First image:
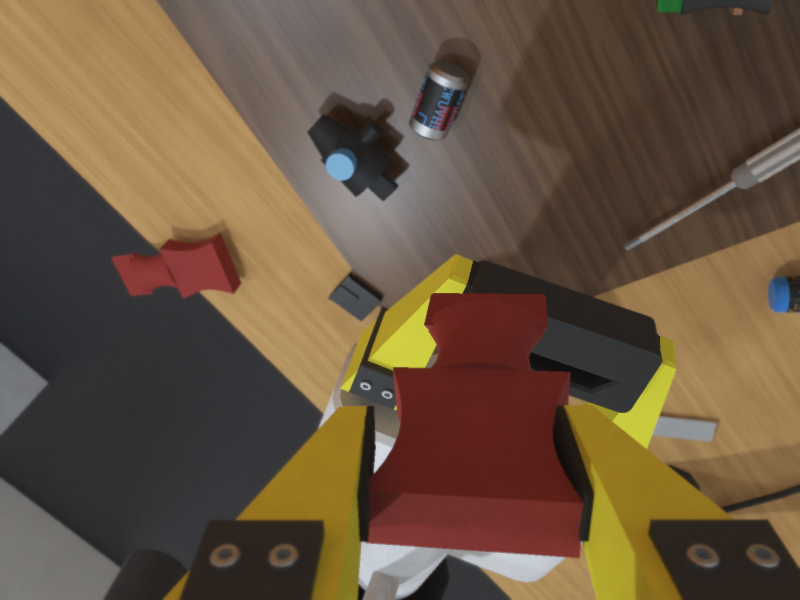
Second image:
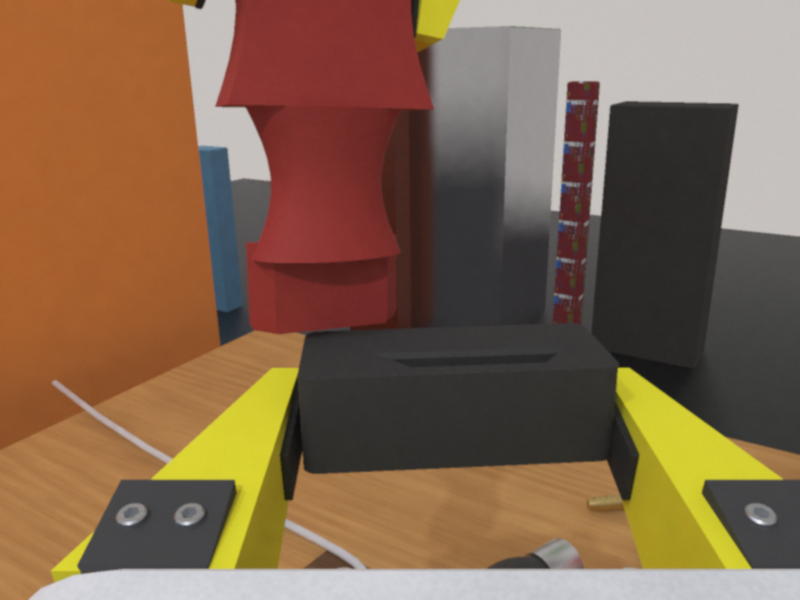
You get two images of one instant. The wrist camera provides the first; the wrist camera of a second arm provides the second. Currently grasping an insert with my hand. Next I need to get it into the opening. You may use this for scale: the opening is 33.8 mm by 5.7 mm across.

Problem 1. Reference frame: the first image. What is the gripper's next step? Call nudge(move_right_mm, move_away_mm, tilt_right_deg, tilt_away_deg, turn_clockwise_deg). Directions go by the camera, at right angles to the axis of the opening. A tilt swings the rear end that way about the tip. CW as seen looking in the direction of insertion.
nudge(21.8, 24.6, -2, 3, 20)
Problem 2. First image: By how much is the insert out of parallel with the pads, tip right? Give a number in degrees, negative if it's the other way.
8
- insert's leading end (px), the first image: (487, 300)
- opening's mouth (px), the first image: (557, 371)
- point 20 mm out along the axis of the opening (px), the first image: (557, 415)
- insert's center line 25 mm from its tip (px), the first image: (483, 348)
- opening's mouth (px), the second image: (475, 357)
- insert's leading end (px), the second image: (330, 325)
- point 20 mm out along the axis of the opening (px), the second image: (477, 255)
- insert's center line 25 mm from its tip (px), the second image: (327, 206)
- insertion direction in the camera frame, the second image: [0.01, 0.95, 0.30]
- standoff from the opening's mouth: 0.0015 m
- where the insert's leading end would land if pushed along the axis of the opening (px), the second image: (330, 332)
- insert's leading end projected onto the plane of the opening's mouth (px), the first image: (488, 298)
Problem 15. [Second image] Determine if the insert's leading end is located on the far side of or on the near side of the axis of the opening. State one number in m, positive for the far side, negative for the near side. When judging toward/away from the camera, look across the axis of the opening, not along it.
0.0153
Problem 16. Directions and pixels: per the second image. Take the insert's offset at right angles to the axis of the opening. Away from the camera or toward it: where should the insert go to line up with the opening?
Toward it
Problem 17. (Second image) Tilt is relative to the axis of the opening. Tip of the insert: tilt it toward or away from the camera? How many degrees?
Away, 4°
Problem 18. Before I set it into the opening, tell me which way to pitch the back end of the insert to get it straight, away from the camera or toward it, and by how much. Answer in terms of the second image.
Toward the camera by 4°
